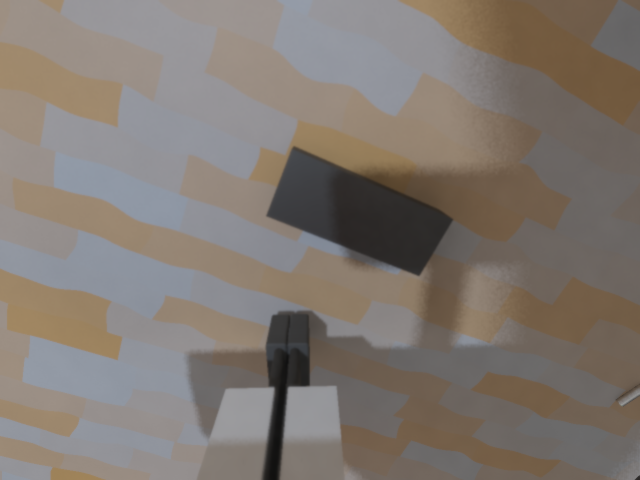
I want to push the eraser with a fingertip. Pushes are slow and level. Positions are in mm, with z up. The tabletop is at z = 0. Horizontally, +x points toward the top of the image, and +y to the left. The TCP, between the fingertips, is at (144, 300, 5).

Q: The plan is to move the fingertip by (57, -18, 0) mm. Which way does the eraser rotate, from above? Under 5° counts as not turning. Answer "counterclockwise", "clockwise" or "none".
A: clockwise

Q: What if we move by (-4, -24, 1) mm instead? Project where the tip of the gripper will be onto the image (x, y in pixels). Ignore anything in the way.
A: (350, 350)

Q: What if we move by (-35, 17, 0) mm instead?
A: (255, 405)

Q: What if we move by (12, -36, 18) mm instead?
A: (392, 343)

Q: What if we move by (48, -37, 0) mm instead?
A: (391, 227)
